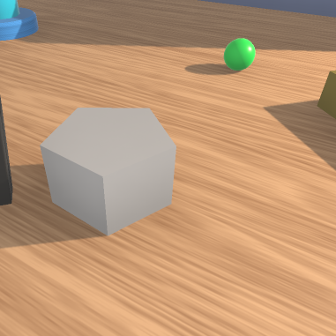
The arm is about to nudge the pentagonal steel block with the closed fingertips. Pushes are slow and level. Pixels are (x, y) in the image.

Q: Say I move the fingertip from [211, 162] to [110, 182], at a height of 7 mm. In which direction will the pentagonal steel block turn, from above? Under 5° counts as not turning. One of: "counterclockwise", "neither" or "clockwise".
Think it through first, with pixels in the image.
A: In the image, it goes mostly left.
The center of mass is at [111, 164]. Projected to the push's height, it's at [112, 182].
The push's line passes through the center of mass.
Pushing left, through the center of mass, slides it with almost no turn.
Answer: neither
